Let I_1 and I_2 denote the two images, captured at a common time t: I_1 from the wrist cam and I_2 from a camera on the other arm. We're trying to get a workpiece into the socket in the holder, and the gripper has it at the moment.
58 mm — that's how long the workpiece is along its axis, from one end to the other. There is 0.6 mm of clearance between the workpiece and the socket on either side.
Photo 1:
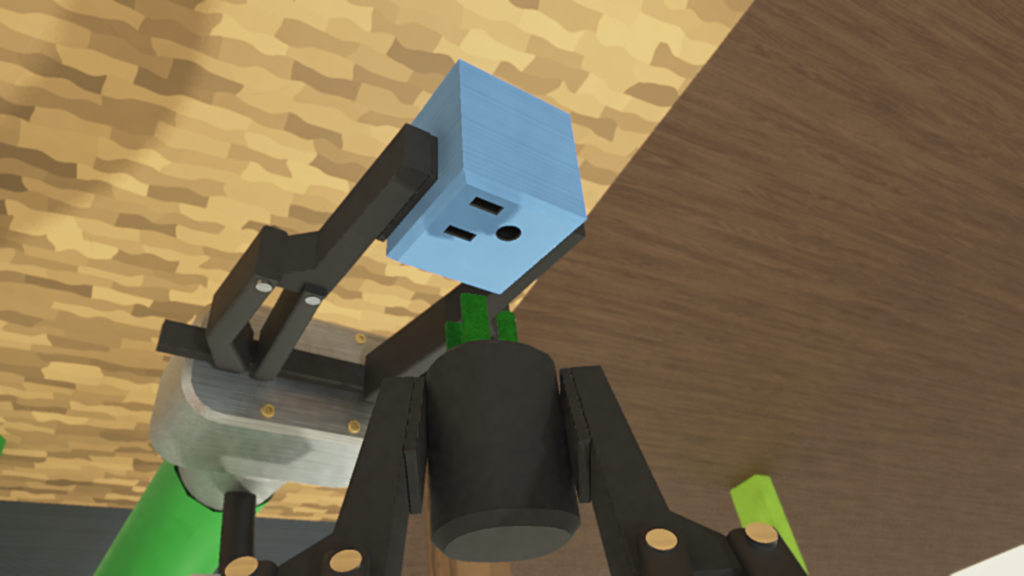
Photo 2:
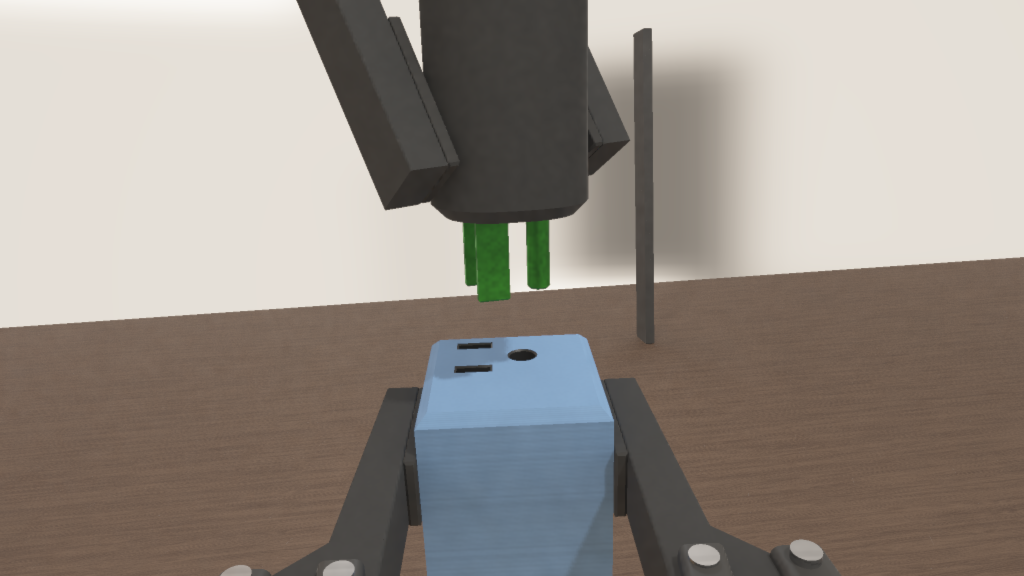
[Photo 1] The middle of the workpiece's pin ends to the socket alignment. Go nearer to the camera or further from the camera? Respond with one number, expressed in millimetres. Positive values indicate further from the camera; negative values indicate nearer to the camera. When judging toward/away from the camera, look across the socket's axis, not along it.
-10.7

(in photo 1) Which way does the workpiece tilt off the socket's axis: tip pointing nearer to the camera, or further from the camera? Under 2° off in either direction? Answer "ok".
further

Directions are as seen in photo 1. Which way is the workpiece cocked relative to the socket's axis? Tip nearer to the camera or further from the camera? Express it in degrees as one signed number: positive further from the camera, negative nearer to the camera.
2

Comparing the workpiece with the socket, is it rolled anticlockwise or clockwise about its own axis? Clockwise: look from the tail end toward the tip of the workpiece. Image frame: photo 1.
anticlockwise

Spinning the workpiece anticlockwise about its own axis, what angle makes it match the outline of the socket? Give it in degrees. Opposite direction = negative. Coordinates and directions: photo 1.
-13

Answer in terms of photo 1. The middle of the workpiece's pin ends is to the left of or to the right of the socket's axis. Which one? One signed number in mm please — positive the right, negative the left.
-2.8

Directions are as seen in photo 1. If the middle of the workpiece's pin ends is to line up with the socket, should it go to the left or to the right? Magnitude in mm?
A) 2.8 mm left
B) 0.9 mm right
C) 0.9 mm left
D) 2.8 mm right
D

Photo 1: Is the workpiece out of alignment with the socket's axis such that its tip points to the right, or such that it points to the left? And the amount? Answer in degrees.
2° left

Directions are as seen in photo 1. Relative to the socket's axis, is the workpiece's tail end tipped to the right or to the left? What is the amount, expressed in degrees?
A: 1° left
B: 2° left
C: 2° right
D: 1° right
C
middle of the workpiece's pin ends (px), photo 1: (483, 311)
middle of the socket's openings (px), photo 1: (489, 226)
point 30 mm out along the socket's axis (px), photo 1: (496, 326)
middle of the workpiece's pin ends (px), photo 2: (511, 290)
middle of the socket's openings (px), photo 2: (496, 355)
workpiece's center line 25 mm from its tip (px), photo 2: (507, 167)
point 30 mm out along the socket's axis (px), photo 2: (490, 227)
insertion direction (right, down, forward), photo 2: [0.04, 0.95, 0.31]
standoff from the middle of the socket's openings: 19.2 mm
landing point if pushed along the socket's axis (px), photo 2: (514, 375)
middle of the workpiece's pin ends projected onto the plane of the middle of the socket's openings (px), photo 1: (480, 251)
